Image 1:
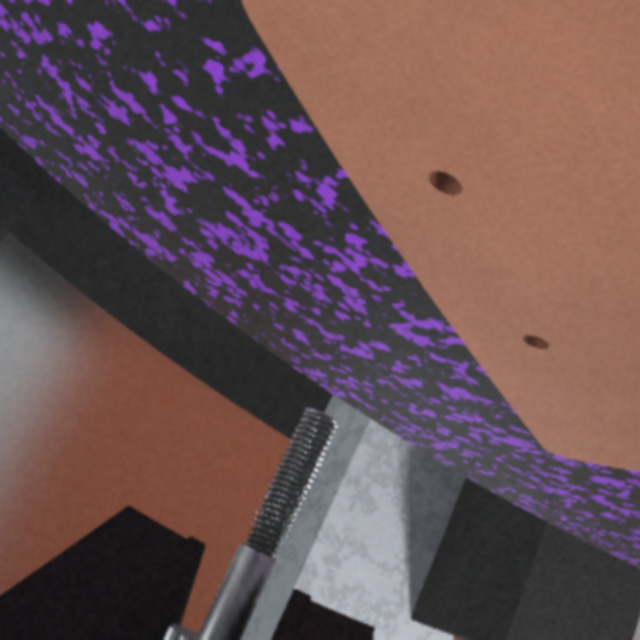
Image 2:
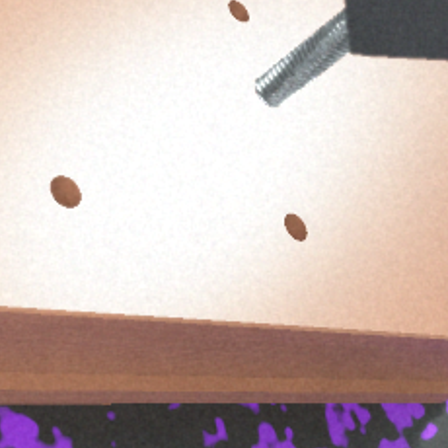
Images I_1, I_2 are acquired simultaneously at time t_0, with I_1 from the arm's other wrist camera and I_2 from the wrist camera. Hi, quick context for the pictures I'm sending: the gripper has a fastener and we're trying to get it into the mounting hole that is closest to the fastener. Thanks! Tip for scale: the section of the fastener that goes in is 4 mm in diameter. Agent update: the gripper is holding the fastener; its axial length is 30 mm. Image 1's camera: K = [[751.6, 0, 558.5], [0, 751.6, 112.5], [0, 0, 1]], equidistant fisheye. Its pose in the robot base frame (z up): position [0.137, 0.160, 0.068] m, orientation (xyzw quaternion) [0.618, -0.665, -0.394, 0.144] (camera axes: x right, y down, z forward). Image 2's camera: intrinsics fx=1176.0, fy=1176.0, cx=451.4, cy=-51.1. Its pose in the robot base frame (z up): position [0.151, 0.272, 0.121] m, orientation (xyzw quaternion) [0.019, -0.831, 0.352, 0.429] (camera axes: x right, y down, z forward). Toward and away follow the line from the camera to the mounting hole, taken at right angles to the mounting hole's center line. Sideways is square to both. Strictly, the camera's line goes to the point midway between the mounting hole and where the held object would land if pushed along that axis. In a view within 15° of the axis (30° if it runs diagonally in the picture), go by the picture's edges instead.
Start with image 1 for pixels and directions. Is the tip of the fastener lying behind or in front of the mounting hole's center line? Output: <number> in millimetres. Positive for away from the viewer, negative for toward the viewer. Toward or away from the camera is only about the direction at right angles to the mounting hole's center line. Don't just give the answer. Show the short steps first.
Image 1: tip at (322, 416), mounting hole at (445, 183)
Image 2: tip at (267, 92), mounting hole at (65, 191)
Let g be the gap along the axis, d the offset away from image 1's camera, and s the offset to the right in image 1
s ≈ -0.7 mm
In image 1 it looks 27.2 mm out along the axis: 0.85 g + 0.53 d = 27.2
In image 2 it looks 5.3 mm across the axis (down is positive): 0.98 d - 0.21 s = 5.3
Solving: g = 28.7 mm, d = 5.3 mm
Answer: 5.3
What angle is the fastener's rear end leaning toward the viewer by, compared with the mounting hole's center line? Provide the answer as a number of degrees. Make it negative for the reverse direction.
0
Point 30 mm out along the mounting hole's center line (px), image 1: (328, 420)
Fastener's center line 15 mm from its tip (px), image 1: (261, 545)
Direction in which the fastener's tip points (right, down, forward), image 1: [0.30, -0.70, 0.65]
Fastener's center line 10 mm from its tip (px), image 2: (333, 41)
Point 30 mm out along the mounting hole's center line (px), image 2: (240, 49)
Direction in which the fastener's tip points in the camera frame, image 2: [-0.73, 0.57, 0.38]
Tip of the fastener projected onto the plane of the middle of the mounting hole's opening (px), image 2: (97, 225)
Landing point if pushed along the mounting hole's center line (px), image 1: (429, 201)
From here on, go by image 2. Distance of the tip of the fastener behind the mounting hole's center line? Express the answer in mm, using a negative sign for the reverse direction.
0.5
